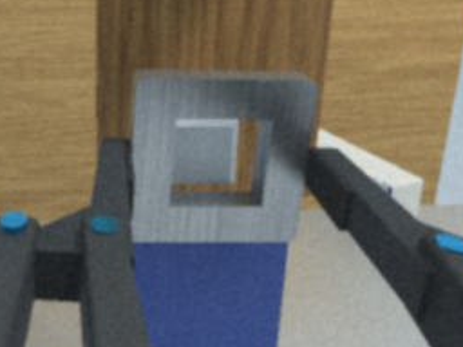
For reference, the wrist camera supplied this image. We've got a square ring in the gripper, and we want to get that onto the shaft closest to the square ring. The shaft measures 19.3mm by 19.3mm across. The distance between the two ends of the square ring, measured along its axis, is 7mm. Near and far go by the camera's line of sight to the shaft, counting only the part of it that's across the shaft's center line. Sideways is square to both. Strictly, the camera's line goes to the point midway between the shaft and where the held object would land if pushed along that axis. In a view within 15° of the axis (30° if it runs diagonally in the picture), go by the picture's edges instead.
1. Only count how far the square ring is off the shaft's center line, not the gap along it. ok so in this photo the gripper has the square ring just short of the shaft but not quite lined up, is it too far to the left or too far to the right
too far to the right
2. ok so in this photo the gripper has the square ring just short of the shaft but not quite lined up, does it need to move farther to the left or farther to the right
farther to the left
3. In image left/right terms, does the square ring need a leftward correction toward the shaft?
Yes
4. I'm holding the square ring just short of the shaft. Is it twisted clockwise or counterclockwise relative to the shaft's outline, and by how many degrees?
Clockwise, 3 degrees.
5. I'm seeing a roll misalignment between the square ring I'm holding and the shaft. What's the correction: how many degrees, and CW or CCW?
3° CCW
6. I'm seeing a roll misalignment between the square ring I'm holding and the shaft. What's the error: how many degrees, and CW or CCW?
3° CW
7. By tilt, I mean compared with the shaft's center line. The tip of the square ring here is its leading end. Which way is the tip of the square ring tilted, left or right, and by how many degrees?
Left, 5 degrees
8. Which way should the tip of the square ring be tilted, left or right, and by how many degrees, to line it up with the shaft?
Right, 5 degrees
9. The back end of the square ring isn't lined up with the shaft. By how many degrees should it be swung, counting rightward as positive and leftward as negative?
-5°
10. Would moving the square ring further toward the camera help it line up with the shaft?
No
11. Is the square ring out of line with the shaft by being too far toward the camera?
Yes
